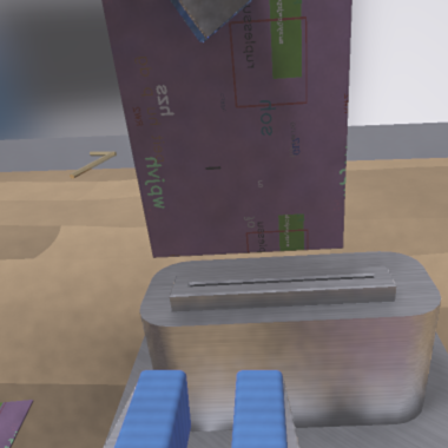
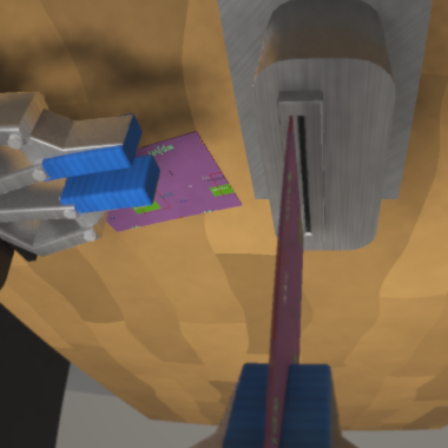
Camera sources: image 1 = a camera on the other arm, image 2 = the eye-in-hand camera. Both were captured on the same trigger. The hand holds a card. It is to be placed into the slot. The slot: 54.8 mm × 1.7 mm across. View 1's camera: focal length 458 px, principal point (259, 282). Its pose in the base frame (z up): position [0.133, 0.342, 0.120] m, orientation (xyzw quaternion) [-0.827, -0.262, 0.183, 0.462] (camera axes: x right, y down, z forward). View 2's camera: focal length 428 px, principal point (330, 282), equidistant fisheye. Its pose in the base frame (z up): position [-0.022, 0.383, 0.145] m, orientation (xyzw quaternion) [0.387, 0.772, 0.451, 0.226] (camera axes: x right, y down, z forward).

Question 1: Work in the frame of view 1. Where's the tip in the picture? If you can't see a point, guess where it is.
(247, 252)
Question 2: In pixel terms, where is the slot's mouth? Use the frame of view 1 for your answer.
(281, 280)
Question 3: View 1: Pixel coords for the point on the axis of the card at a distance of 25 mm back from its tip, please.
(240, 165)
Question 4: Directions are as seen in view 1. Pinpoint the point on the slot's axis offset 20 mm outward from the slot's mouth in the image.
(278, 217)
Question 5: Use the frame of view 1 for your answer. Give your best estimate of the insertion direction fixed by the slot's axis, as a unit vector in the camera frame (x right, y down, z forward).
[0.06, 0.86, 0.51]
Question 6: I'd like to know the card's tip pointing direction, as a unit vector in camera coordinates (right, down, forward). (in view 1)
[0.06, 0.86, 0.51]
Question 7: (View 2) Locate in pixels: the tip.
(297, 188)
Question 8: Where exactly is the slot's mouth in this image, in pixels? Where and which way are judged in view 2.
(304, 184)
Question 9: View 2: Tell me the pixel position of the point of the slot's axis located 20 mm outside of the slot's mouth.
(302, 234)
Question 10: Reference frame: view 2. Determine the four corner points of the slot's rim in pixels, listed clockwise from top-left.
(297, 118), (303, 118), (310, 233), (305, 233)
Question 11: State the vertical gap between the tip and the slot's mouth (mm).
10.2
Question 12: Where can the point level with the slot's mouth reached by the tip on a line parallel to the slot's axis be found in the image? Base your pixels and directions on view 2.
(299, 163)
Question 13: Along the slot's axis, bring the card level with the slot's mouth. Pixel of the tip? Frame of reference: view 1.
(250, 283)
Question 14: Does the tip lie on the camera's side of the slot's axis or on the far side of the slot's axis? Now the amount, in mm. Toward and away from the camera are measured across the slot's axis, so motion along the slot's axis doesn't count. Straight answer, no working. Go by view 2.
9.1 mm to the camera's side
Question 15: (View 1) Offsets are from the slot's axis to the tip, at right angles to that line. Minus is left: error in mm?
-9.3 mm
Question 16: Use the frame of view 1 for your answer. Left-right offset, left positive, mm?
9.3 mm
